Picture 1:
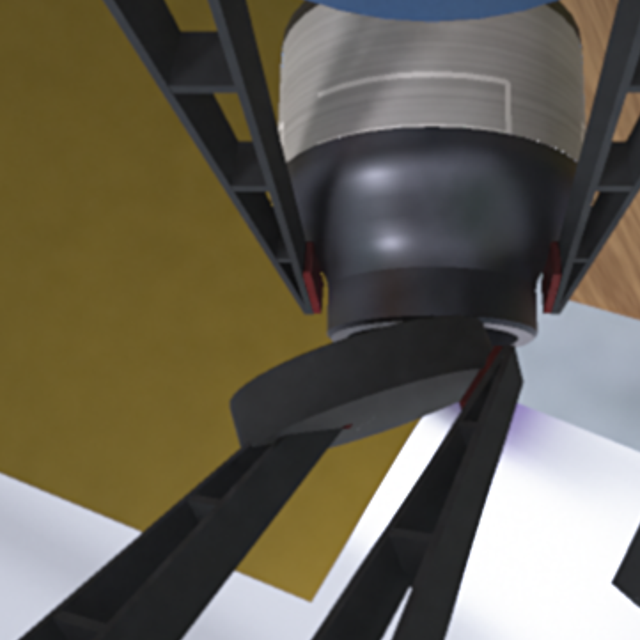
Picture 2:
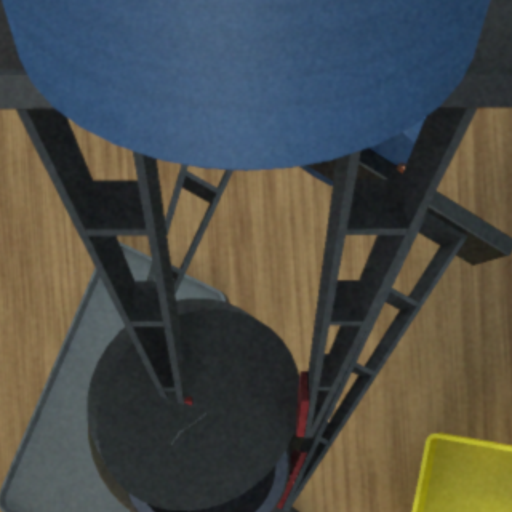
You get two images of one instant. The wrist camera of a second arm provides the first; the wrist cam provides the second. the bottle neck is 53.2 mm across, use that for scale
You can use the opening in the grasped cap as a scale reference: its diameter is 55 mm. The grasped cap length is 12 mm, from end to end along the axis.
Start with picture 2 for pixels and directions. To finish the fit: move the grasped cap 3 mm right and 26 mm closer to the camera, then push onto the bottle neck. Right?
Not yet. That move goes the wrong way. Tilt the grasped cap's tail end 17° left and 8° closer to the camera, pivoting on its leading end. Move the grasped cap 3 mm right and 26 mm farther from the camera. Then push it straight on.
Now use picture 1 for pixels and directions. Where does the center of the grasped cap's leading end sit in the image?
(359, 367)
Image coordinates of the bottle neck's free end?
(432, 340)
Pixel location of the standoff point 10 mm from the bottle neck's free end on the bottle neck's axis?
(432, 379)
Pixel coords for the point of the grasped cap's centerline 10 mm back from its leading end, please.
(373, 409)
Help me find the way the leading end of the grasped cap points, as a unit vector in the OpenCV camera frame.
[-0.32, -0.91, 0.25]
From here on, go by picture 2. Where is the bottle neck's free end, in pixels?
(206, 470)
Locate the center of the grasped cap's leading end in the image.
(190, 400)
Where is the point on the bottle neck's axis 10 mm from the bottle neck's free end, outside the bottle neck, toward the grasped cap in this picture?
(208, 483)
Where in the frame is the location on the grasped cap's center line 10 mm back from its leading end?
(202, 413)
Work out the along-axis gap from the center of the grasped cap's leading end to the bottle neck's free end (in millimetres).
10
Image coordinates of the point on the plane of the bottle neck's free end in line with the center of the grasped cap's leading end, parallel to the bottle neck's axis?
(189, 390)
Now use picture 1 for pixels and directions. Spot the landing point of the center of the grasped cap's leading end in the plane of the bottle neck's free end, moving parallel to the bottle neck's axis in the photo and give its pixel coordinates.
(360, 325)
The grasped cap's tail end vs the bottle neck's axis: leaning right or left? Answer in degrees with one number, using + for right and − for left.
19
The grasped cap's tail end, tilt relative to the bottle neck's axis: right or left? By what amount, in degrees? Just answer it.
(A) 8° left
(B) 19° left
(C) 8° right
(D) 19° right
D
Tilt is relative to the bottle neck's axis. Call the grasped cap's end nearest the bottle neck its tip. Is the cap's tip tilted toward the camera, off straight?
No.
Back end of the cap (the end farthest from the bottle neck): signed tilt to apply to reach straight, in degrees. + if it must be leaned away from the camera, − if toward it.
4°
